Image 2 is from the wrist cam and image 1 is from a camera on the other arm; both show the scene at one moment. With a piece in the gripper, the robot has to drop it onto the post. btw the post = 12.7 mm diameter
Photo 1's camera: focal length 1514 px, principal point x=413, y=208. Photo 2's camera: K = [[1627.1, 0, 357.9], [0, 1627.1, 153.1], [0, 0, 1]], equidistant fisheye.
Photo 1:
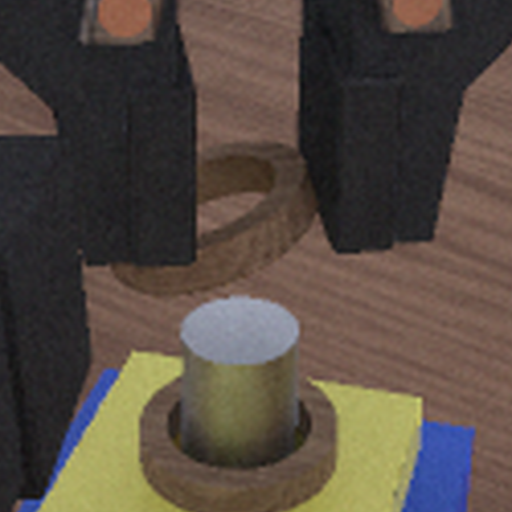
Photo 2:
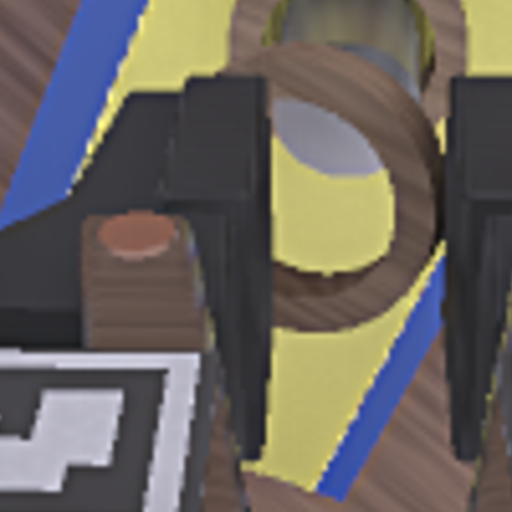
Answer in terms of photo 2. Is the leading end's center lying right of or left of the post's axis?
left

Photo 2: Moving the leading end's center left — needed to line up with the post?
no

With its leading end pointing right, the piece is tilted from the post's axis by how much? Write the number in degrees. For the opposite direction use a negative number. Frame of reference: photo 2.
18.6

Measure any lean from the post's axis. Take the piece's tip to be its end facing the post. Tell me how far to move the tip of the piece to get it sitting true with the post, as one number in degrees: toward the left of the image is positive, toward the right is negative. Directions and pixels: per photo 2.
18.6°

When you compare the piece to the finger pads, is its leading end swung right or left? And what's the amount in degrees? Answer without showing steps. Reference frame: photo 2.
right, 18.4°

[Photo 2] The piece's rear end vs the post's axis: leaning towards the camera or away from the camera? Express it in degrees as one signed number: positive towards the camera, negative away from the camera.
4.5

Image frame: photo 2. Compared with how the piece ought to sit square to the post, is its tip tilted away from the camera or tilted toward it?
Away from the camera
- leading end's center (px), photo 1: x=216, y=234
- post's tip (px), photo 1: x=240, y=330
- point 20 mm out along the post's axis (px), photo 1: x=241, y=169
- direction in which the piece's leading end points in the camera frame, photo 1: [0.27, 0.84, 0.48]
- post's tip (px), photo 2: x=347, y=111
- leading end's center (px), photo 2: x=313, y=178
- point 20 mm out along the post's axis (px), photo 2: x=345, y=226
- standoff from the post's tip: 12.3 mm
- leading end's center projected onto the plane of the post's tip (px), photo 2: x=317, y=111
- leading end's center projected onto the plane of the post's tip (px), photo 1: x=216, y=331
